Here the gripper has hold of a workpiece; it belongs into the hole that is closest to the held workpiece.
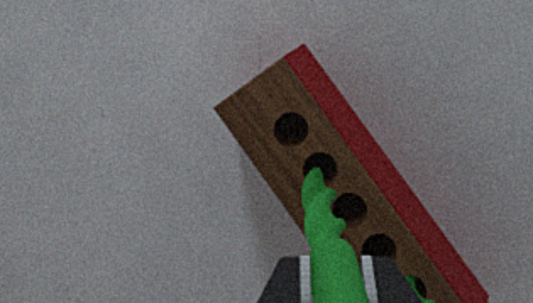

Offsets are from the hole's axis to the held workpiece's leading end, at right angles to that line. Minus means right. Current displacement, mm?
1.1 mm

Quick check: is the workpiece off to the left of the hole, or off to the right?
It's off to the left.

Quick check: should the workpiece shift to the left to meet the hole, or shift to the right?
It should shift to the right.

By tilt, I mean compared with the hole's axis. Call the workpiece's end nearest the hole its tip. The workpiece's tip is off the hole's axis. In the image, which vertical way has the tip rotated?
Up

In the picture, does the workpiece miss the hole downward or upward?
It misses downward in the picture.

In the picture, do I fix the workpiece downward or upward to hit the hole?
Fix it upward in the picture.
